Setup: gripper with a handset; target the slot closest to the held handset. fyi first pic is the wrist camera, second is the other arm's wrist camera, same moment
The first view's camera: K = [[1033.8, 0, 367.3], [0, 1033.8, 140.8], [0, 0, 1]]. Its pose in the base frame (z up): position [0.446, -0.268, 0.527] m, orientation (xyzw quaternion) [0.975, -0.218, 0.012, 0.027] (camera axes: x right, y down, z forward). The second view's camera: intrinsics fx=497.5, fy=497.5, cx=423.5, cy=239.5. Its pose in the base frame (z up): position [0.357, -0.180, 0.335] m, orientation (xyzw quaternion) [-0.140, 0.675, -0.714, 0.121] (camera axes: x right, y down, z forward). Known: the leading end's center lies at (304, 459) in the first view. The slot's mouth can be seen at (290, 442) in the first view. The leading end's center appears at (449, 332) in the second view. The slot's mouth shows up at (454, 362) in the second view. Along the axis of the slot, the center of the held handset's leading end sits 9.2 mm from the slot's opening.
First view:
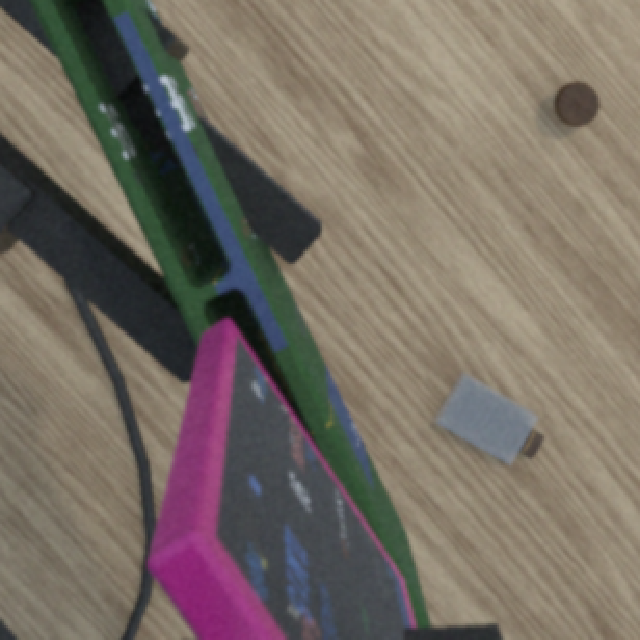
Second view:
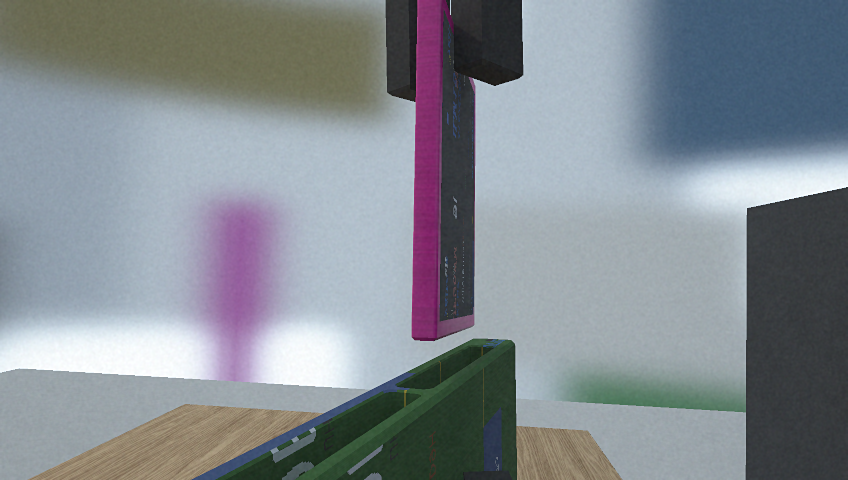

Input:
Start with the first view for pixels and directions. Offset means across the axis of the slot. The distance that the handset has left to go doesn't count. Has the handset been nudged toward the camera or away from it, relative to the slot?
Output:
Away from it
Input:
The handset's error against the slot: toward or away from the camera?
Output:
Away
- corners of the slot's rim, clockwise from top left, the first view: (199, 305), (239, 285), (380, 577), (340, 597)
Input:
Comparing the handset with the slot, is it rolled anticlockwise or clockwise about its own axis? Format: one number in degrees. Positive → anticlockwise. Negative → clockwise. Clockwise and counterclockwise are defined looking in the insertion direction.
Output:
7
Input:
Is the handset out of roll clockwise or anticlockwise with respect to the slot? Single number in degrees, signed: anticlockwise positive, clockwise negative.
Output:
7
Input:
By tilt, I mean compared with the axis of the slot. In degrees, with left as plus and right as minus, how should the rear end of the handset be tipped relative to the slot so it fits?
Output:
+2°
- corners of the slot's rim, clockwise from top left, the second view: (393, 386), (470, 345), (495, 346), (429, 389)
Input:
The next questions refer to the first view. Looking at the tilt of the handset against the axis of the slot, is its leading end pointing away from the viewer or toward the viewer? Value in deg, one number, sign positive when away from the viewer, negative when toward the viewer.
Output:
-3
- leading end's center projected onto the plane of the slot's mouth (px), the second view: (449, 360)
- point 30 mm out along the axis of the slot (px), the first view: (289, 492)
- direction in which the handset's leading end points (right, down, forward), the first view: [-0.10, -0.08, 0.99]
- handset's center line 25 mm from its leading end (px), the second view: (449, 256)
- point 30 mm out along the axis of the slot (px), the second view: (453, 268)
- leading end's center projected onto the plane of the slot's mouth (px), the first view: (304, 445)
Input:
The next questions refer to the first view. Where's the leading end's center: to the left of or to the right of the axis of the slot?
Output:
right
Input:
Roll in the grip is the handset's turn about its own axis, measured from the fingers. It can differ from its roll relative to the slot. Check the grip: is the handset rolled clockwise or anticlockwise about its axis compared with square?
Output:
anticlockwise
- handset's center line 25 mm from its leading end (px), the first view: (309, 510)
